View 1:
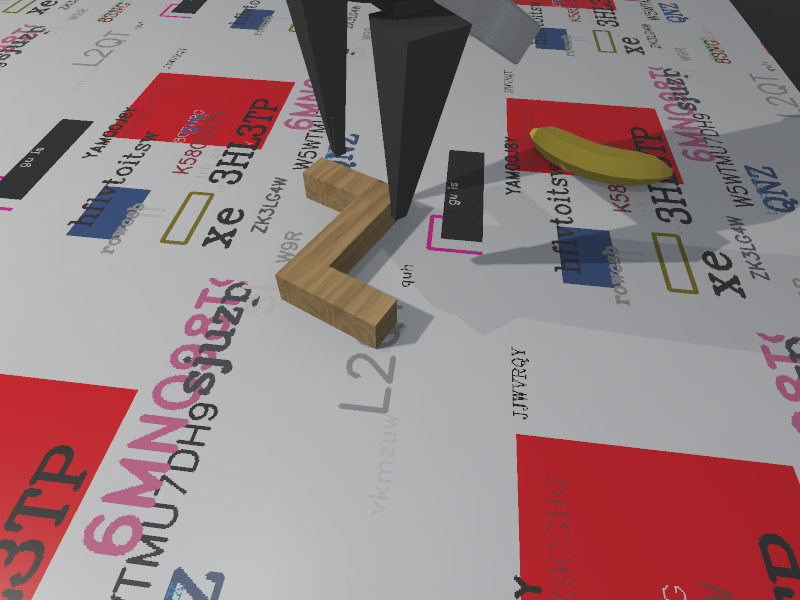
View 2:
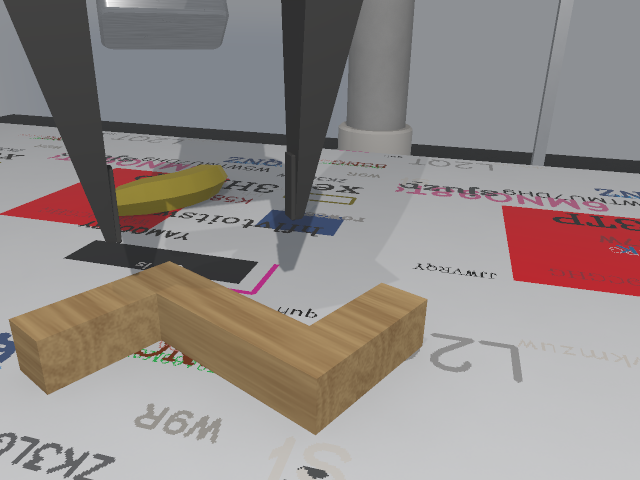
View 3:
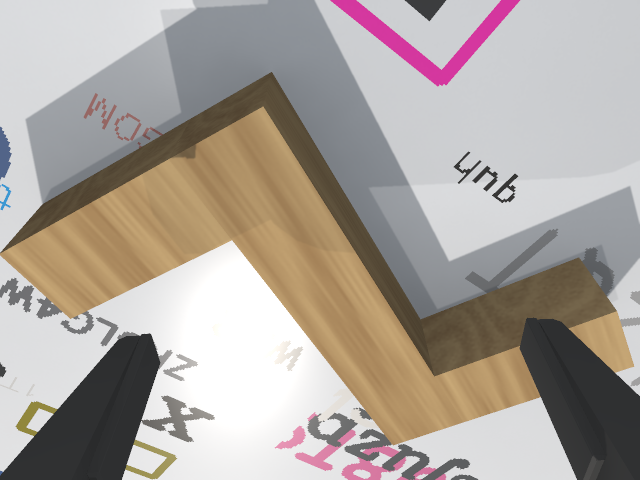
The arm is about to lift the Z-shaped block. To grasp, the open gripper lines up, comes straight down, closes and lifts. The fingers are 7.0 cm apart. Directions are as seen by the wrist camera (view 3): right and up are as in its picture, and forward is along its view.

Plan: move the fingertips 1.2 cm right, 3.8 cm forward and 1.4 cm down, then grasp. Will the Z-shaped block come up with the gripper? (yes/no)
no

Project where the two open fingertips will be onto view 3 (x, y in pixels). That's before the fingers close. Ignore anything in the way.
(244, 371) and (510, 361)
